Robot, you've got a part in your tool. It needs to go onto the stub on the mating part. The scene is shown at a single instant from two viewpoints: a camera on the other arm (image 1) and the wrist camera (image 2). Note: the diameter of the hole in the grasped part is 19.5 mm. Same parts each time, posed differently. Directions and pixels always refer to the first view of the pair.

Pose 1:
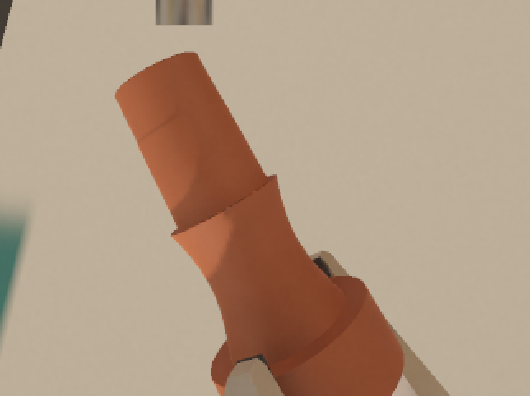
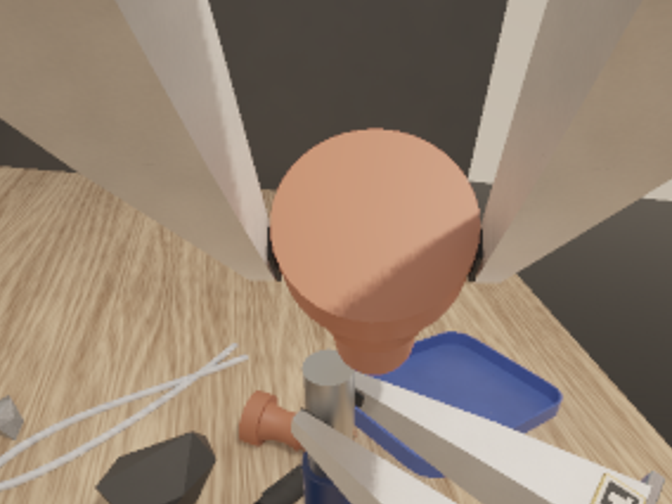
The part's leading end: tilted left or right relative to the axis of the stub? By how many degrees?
Left, 28°

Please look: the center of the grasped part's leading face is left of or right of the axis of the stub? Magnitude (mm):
Left, 8.7 mm
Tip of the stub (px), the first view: (184, 25)

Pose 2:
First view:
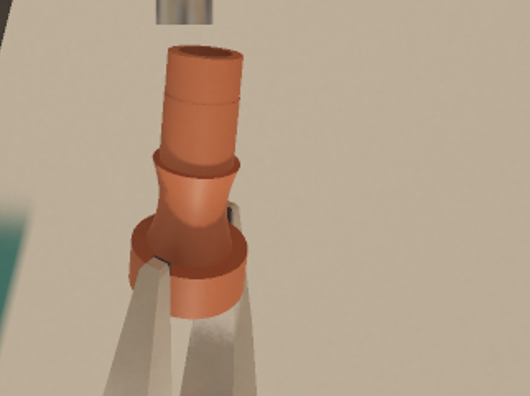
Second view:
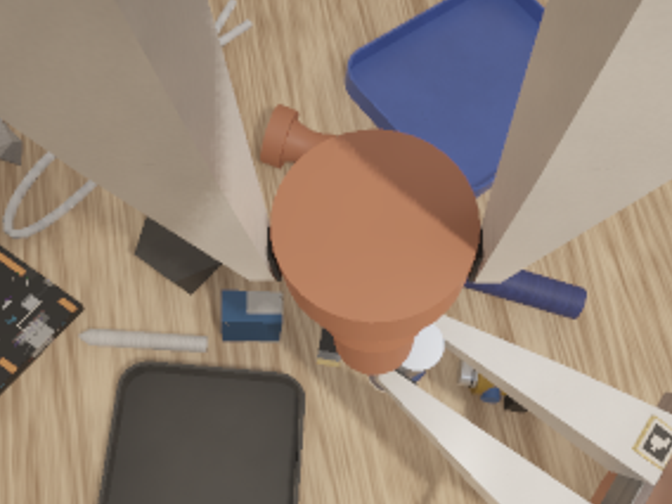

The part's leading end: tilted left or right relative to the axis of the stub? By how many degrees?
Right, 5°

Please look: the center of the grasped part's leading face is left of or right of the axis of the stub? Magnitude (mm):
Right, 7.3 mm
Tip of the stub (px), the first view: (184, 25)

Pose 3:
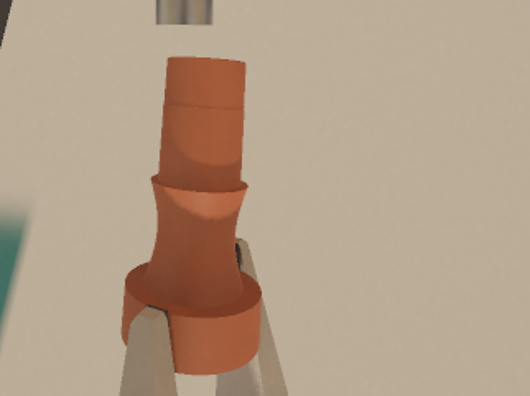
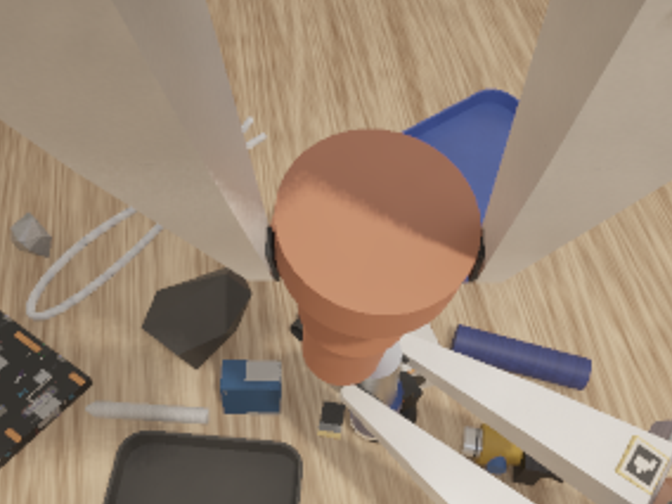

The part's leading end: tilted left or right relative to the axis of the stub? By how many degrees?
Right, 4°

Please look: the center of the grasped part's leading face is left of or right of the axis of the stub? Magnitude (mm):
Right, 7.5 mm
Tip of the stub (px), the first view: (184, 25)
